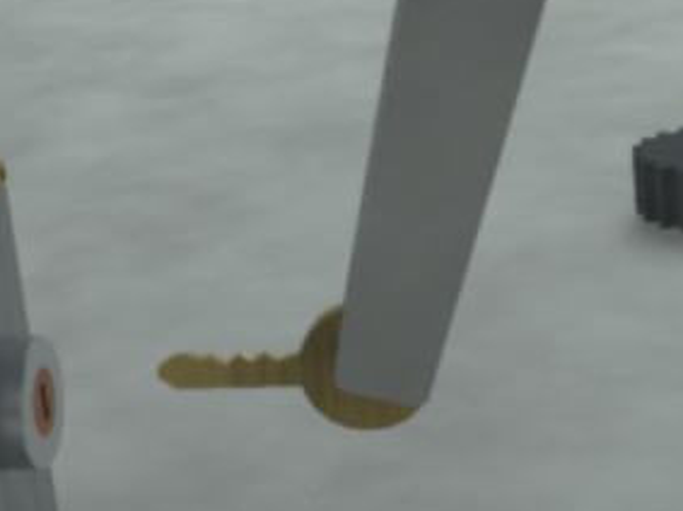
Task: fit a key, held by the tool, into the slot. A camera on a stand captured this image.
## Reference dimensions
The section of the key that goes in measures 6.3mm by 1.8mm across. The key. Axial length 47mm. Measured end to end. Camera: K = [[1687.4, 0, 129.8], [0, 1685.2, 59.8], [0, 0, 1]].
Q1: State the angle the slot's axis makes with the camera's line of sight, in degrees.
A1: 71
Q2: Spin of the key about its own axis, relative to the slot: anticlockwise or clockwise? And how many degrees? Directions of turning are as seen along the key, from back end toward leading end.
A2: Hard to tell from this view: somewhere between 22° clockwise and 9° anticlockwise. A closer look or another angle would help.
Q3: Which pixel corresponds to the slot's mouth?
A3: (44, 401)
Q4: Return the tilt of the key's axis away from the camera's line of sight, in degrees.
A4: 81
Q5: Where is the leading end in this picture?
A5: (159, 371)
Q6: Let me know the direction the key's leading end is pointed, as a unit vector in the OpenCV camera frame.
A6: [-0.99, 0.05, 0.16]
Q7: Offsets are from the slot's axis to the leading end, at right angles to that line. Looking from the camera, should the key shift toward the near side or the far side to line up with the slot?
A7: Near side
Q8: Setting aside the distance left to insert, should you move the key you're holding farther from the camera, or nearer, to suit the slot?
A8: Nearer
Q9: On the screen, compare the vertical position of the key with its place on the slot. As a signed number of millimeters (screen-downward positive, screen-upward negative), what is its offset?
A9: -4.9 mm
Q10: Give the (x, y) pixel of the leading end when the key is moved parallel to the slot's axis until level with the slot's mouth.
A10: (47, 373)
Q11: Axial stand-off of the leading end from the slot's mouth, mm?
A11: 20.5 mm
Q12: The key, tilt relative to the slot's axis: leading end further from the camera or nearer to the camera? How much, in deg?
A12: 6° nearer
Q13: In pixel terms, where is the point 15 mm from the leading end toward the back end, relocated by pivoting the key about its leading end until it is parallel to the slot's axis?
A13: (242, 369)
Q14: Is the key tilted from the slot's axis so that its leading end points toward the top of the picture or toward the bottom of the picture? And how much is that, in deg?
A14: 0°
